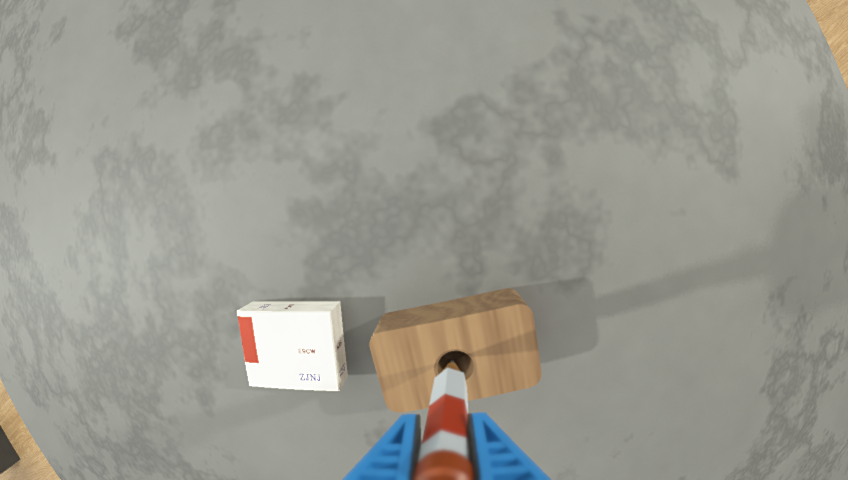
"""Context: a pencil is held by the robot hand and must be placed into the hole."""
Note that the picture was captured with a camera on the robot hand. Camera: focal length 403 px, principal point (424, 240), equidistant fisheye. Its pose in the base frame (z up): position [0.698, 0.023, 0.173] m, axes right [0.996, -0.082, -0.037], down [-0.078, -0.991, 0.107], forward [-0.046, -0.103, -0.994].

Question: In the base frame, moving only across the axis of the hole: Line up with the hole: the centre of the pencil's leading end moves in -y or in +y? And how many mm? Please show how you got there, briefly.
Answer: Move right ≈ 1.1 mm, along [1.00, 0.01, 0.00]
Move away from the camera ≈ 4.8 mm, along [0.01, -1.00, 0.00]
y: 1.1 × 0.01 + 4.8 × -1.0 = -4.8 mm
So: 4.8 mm -y
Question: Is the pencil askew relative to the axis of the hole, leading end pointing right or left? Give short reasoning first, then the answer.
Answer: Leading end at (452, 361)
50 mm back along its center line: (448, 414)
If it were straight, that would be at (457, 434)
The difference has a component of 7.0 px left
At about 3.85 px/mm, that's 7.0 / 3.85 = 1.8 mm
Its tail end leans asin(1.8 / 50) = 2° that way, so its leading end points right
So: right
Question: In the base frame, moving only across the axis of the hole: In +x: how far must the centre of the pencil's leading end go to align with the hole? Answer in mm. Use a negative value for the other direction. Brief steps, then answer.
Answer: Move right ≈ 1.1 mm, along [1.00, 0.01, 0.00]
Move away from the camera ≈ 4.8 mm, along [0.01, -1.00, 0.00]
x: 1.1 × 1.0 + 4.8 × 0.01 = 1.1 mm
So: 1.1
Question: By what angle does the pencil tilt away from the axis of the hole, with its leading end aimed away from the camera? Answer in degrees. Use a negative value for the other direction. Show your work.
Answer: Leading end at (452, 361)
50 mm back along its center line: (448, 414)
If it were straight, that would be at (457, 434)
The difference has a component of 19.9 px towards the camera
At about 3.13 px/mm, that's 19.9 / 3.13 = 6.4 mm
Its tail end leans asin(6.4 / 50) = 7° that way, so its leading end points away from the camera
So: 7
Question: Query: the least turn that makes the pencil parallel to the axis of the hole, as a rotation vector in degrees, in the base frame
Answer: [7, 2, 0]
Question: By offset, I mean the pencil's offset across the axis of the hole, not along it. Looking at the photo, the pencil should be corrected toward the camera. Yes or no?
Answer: No
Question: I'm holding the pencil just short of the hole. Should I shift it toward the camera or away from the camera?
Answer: I should shift it away from the camera.
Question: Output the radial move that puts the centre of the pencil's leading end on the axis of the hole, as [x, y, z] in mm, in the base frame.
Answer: [1.1, -4.8, 0.0]
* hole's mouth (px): (455, 368)
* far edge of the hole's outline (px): (456, 384)
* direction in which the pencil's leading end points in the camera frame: [0.09, 0.02, 1.00]
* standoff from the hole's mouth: 4.0 mm
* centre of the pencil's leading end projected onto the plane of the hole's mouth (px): (451, 357)
